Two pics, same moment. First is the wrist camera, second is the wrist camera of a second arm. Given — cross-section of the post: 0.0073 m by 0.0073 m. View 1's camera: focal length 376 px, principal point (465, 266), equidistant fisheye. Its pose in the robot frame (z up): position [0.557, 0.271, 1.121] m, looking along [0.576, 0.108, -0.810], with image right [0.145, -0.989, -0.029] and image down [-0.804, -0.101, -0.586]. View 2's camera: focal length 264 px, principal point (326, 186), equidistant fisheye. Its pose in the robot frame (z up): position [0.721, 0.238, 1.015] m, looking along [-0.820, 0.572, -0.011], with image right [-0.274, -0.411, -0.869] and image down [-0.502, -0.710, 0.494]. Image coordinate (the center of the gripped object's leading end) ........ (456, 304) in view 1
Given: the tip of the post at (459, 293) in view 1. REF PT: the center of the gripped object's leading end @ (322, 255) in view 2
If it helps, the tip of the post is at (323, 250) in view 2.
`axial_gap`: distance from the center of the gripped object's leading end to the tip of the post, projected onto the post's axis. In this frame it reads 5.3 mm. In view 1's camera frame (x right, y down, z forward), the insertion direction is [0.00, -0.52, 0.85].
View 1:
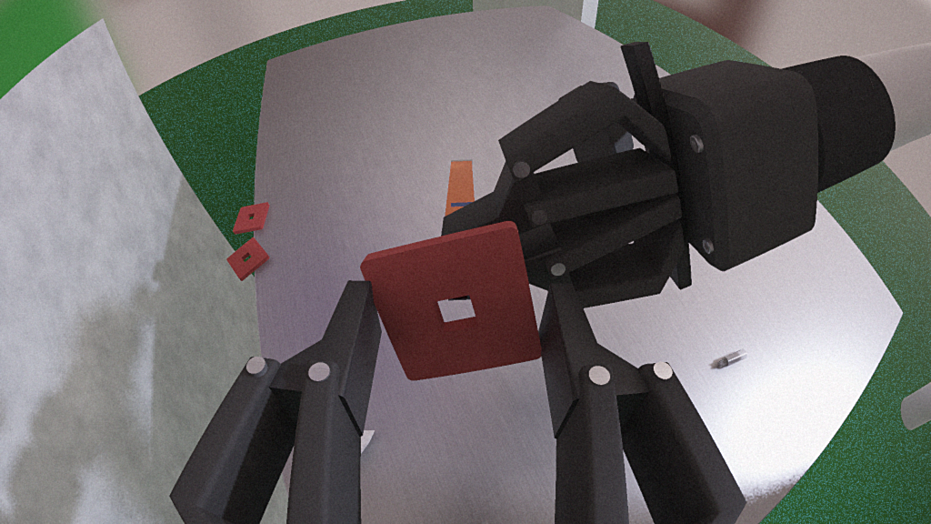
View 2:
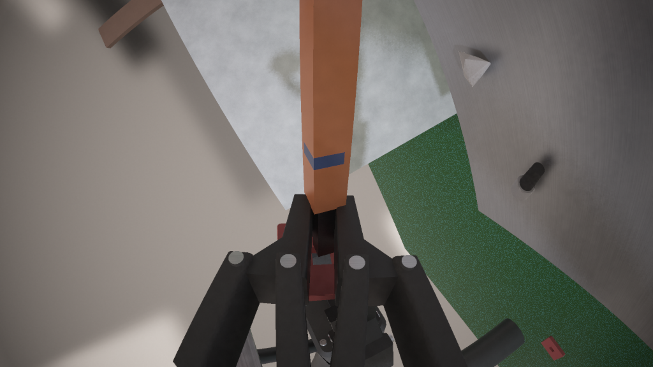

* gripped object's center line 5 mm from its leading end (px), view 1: (455, 314)
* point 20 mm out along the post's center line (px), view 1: (459, 340)
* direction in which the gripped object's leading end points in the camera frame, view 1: [0.03, -0.43, 0.90]
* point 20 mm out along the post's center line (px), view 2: (322, 272)
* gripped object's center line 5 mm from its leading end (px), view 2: (321, 261)
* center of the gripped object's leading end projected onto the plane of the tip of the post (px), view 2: (322, 248)
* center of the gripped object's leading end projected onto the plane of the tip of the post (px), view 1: (457, 293)
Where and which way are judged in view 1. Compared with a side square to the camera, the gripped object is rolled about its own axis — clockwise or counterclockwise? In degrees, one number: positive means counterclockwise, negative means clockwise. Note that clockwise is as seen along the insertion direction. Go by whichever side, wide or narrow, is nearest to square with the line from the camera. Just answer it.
20.1
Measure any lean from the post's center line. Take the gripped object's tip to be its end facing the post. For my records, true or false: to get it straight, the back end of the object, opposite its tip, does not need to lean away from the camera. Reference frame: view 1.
False
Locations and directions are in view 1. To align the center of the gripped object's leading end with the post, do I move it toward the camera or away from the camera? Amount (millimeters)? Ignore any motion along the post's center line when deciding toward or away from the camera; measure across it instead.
0.0 mm
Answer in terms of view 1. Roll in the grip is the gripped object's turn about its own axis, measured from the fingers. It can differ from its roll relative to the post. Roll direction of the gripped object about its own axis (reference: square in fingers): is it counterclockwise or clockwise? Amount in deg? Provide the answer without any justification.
counterclockwise, 15.5°
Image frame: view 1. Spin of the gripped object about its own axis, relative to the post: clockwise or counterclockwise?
counterclockwise
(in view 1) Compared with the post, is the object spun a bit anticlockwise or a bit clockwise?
anticlockwise
